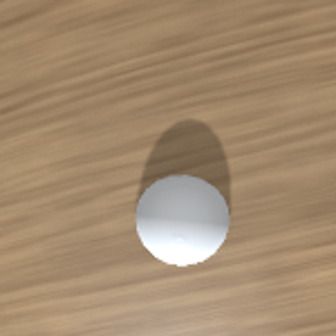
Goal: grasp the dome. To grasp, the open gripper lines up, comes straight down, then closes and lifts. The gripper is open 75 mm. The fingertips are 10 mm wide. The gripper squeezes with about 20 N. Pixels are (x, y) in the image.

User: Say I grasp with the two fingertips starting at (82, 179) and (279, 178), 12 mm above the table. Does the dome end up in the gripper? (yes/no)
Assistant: no
